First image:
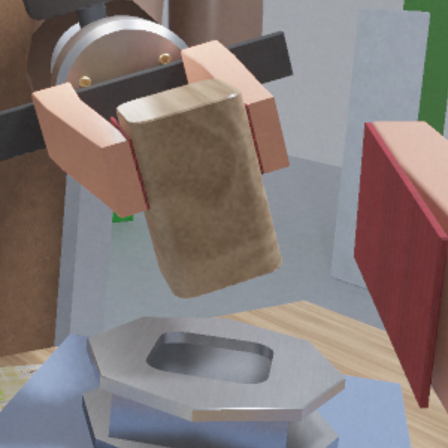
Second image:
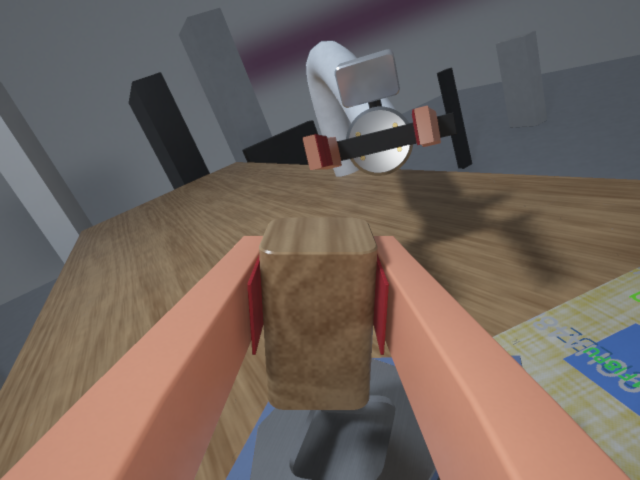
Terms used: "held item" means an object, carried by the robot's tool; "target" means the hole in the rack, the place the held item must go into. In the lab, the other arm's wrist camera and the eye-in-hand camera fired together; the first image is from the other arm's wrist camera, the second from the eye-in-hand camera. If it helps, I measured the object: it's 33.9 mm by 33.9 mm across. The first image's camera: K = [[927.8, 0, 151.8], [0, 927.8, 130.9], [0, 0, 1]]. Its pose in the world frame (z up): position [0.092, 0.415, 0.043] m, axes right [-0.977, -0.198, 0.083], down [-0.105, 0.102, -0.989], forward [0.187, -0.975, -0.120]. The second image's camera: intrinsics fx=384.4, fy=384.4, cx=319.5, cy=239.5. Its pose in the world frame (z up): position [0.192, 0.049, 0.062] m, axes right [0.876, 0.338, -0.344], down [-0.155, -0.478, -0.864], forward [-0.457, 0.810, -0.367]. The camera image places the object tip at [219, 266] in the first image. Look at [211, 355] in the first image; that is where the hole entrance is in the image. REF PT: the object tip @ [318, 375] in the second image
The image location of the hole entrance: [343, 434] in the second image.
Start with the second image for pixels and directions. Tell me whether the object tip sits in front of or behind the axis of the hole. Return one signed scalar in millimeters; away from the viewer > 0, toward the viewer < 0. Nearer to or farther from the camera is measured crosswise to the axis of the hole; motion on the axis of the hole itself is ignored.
1
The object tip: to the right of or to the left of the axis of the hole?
right
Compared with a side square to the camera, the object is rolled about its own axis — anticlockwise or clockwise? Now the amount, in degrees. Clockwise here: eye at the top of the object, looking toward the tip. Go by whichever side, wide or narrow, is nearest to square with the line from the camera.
0°
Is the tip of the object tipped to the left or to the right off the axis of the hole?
left
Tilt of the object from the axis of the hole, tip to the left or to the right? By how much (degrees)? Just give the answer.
left, 20°
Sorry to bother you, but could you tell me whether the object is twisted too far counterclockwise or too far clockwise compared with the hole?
Counterclockwise
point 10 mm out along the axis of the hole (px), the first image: [214, 325]
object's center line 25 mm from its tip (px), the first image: [199, 191]
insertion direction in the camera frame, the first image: [-0.08, 0.99, 0.12]
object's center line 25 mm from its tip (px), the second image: [318, 314]
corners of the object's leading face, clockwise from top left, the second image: [277, 348], [359, 348], [369, 410], [266, 410]
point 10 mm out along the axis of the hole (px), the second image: [334, 415]
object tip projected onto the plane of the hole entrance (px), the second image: [344, 430]
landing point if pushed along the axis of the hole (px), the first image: [210, 357]
